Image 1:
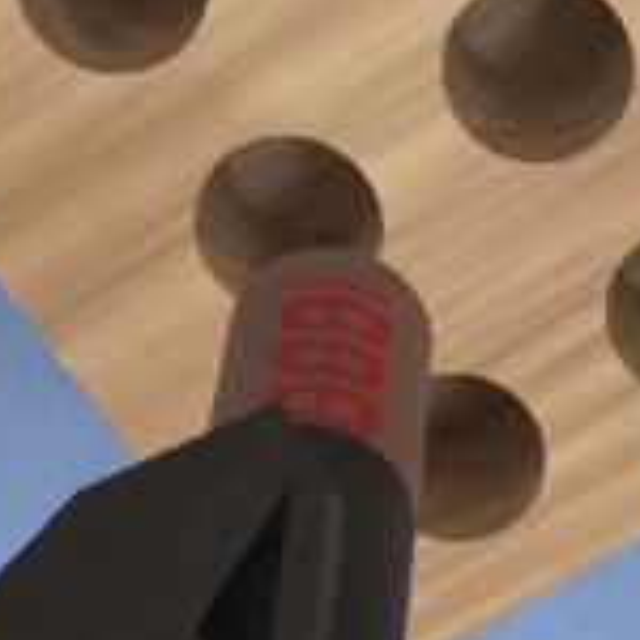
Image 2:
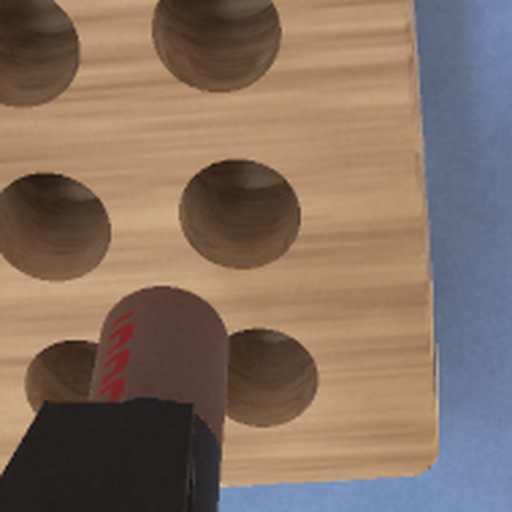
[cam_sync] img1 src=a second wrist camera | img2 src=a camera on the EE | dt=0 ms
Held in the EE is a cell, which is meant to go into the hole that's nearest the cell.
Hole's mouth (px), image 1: (288, 227)
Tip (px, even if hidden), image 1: (331, 337)
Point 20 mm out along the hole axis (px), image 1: (254, 352)
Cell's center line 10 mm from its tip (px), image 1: (317, 428)
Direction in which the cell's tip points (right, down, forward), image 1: [0.01, -0.55, 0.84]
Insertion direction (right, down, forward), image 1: [0.02, -0.46, 0.89]
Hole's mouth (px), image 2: (239, 215)
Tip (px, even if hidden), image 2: (164, 343)
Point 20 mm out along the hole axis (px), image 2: (223, 333)
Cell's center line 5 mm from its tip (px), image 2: (161, 372)
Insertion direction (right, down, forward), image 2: [0.05, -0.62, 0.78]
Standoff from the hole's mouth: 22 mm
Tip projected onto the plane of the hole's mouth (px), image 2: (188, 210)
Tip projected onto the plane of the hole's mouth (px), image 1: (361, 197)
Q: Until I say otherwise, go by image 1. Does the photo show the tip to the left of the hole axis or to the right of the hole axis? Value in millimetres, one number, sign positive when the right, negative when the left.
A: +4
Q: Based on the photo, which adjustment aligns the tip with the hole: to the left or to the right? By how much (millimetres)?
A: 4 mm left
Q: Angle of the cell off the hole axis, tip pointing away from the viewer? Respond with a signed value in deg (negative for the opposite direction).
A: -5.4
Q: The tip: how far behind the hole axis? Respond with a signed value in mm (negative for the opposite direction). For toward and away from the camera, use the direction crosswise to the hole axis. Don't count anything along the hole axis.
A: -3
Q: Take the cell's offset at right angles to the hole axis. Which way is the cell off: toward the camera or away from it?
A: Toward the camera, 3 mm.
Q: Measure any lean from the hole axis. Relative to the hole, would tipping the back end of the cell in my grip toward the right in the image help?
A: No
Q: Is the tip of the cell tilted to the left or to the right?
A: The tip is tilted to the left.
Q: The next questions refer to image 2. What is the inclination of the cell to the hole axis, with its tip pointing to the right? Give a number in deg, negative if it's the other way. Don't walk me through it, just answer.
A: -1.4
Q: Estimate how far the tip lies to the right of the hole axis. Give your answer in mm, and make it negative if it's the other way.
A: -5
